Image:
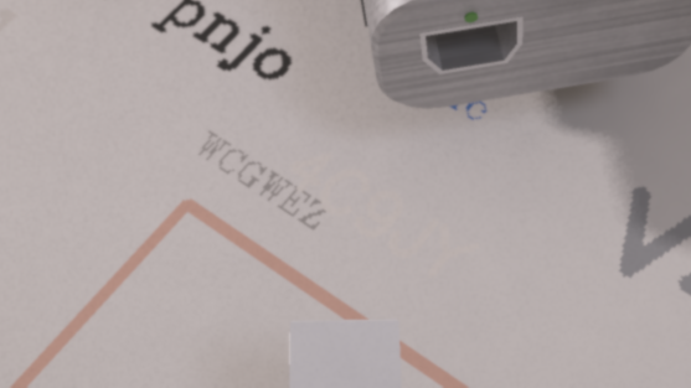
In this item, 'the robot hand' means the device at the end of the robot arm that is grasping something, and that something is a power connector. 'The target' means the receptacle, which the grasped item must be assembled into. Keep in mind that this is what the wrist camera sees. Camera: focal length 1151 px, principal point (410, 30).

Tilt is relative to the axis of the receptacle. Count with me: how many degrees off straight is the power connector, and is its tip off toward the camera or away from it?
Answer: 8 degrees, toward the camera.

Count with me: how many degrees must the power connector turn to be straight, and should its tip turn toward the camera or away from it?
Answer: 8 degrees, away from the camera.

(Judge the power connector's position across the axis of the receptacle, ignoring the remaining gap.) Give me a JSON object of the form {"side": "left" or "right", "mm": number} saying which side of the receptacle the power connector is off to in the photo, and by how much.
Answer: {"side": "left", "mm": 24.5}

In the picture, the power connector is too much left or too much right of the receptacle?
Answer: Too much left

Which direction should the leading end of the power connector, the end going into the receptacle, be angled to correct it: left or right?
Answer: left
